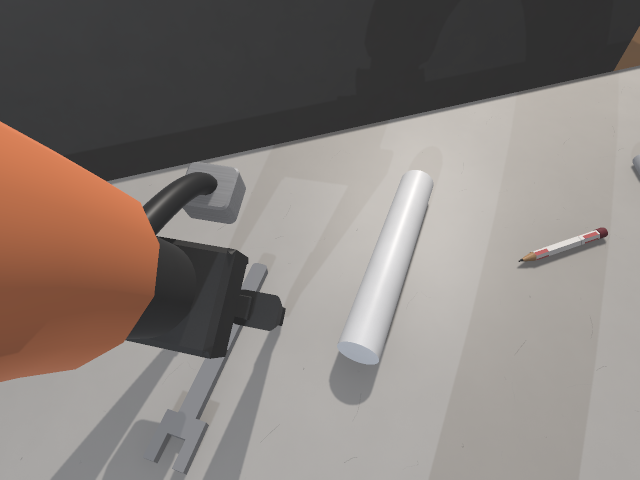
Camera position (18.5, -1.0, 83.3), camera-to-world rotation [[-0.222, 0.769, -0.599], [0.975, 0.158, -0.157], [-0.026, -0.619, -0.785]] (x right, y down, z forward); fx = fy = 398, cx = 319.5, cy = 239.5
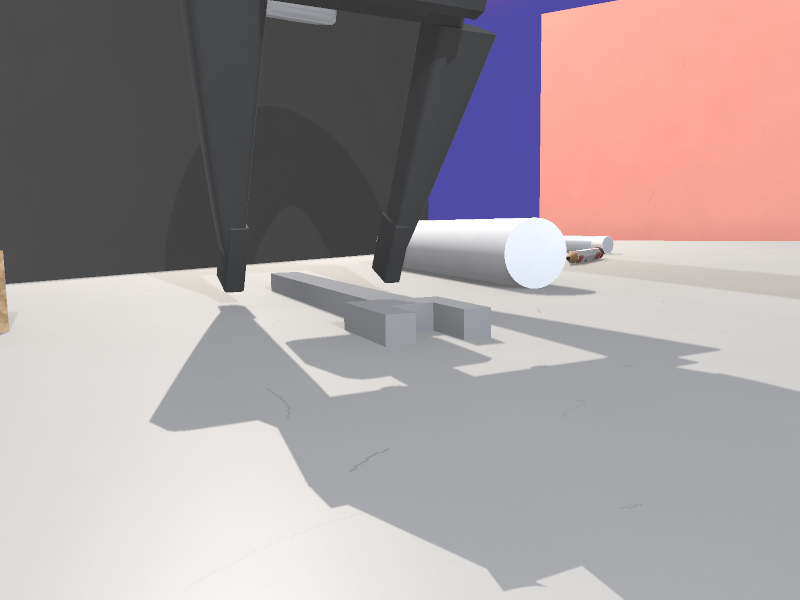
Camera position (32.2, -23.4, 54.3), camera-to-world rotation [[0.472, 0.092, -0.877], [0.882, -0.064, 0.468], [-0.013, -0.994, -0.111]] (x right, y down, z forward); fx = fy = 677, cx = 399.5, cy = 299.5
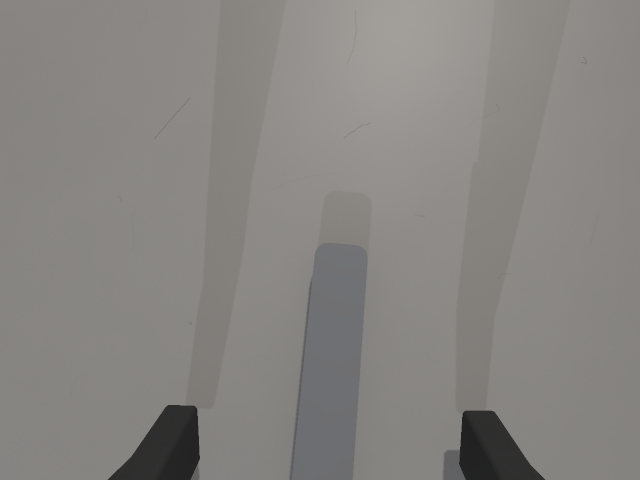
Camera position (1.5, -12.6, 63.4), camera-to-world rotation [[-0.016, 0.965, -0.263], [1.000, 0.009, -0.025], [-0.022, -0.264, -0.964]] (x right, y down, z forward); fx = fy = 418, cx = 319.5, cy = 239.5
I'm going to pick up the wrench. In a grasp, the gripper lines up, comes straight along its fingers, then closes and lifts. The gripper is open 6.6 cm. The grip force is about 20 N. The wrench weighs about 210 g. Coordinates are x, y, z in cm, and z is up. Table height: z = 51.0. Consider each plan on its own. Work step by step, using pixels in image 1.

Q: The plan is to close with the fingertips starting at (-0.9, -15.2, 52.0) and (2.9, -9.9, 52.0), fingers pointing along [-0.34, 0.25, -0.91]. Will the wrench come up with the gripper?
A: Open fingertips: (229, 263) and (270, 308)
Their height above the table: 1.0 cm
Way in: clear.
The fingers overlap it by 0.2 cm from their tips.
They meet a corner or a slope.
That's too steep for friction to hold.
Answer: No.

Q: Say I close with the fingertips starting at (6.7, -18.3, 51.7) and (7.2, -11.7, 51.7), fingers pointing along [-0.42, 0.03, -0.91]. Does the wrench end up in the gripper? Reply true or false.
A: Open fingertips: (165, 329) and (234, 350)
Their height above the table: 0.7 cm
Way in: clear.
The fingers overlap it by 0.5 cm from their tips.
Width at the pads: 1.5 cm
Once gripped, the pads press on it about 10° from head-on.
Weight: about 210 g
Center of mass: (216, 359)
The pads can hold that.
Answer: true
